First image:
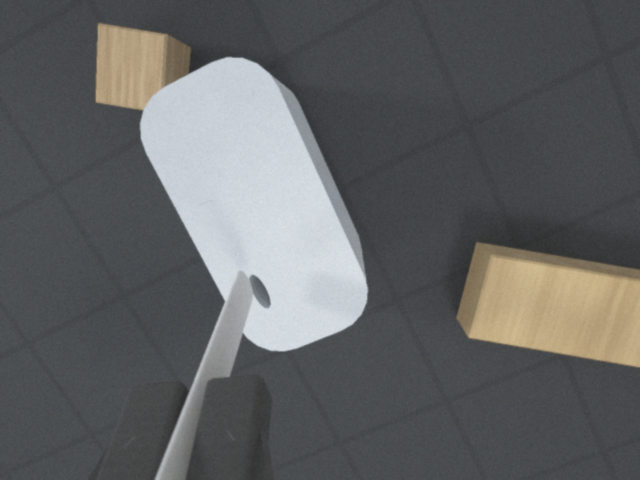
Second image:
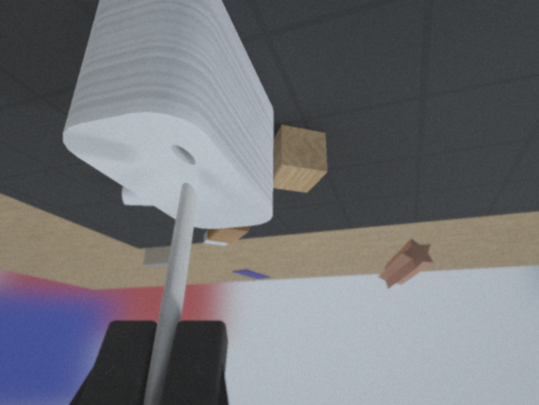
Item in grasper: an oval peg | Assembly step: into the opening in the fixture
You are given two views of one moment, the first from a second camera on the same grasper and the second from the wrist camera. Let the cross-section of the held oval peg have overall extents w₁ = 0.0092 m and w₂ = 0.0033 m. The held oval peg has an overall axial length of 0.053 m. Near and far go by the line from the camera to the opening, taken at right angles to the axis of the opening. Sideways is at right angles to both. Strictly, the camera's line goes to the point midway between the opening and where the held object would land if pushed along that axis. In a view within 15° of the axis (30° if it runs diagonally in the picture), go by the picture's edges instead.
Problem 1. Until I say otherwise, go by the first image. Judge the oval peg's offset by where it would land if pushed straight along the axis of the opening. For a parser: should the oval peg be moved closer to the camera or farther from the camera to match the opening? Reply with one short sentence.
It should be moved farther from the camera.

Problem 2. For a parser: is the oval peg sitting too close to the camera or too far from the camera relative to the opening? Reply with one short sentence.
It is too close to the camera.

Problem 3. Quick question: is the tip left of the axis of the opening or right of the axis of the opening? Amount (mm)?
3.5 mm left

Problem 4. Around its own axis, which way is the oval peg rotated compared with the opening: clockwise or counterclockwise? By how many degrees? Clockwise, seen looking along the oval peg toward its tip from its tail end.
17.2° clockwise

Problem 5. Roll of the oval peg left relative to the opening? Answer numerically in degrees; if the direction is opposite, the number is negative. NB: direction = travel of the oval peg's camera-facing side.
-17.2

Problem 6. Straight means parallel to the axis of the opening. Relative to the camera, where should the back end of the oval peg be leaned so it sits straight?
Toward the camera

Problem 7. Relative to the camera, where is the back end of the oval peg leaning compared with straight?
Away from the camera

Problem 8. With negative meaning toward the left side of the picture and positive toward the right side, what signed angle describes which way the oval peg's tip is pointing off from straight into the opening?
-7.6°

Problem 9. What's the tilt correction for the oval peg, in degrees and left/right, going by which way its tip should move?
7.6° right

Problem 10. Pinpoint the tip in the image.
(244, 287)

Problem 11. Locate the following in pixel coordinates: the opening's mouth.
(259, 291)

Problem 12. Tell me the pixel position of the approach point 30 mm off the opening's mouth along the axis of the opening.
(227, 353)

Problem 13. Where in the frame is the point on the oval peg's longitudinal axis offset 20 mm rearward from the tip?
(222, 351)

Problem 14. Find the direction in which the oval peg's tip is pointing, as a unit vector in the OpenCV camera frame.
[0.04, -0.47, 0.88]

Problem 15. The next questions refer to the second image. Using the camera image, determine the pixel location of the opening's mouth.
(183, 155)

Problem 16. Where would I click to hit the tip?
(189, 195)

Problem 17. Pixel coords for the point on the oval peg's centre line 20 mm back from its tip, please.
(177, 274)

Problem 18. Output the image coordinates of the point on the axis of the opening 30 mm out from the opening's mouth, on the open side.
(168, 287)

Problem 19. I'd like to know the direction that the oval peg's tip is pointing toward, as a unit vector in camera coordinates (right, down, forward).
[-0.01, -0.80, 0.60]

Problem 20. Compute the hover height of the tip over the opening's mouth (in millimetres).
8.2

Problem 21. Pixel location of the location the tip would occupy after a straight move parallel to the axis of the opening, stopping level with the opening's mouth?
(192, 164)

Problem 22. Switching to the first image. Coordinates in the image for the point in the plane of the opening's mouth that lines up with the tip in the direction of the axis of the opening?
(252, 275)
